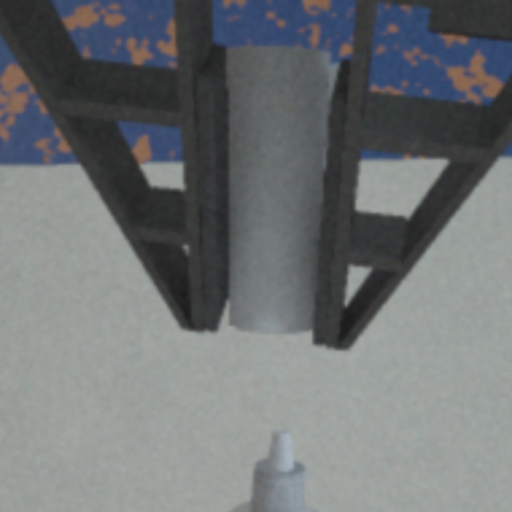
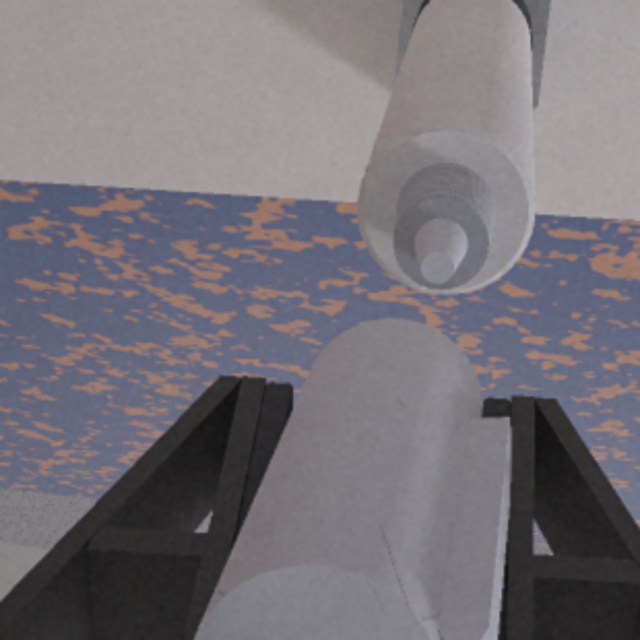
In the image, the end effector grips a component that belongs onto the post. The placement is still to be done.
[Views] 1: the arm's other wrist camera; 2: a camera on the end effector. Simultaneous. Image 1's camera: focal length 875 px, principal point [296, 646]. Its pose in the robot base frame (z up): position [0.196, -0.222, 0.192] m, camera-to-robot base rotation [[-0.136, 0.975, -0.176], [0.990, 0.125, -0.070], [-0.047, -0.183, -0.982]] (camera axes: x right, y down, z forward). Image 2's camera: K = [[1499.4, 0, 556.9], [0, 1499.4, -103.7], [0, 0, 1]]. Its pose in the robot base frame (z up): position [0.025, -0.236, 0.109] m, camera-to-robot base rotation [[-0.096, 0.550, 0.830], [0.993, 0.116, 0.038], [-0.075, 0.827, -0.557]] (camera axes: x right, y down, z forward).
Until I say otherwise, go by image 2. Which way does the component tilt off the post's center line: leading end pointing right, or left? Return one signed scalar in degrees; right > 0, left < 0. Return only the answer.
2
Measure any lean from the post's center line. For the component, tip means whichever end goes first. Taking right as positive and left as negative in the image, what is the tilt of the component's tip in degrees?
2°
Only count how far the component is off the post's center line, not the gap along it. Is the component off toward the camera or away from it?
away
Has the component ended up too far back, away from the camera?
Yes
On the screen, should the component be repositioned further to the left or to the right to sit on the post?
It should be repositioned further to the right.
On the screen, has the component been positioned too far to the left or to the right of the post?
It has been positioned too far to the left.
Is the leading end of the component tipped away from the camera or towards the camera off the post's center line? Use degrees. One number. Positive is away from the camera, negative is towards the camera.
1
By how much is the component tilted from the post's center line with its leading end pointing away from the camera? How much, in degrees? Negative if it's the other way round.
1
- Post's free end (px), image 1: [282, 431]
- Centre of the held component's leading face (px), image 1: [273, 327]
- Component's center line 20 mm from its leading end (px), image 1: [277, 163]
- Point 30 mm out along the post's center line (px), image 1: [296, 212]
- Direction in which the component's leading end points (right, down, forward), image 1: [-0.04, 0.87, 0.48]
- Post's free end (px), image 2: [437, 267]
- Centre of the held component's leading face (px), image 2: [393, 403]
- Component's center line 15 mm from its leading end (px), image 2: [362, 512]
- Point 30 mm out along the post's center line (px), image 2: [409, 452]
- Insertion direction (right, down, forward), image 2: [-0.02, -0.12, 0.99]
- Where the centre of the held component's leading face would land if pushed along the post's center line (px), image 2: [410, 313]
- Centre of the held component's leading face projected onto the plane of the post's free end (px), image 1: [267, 438]
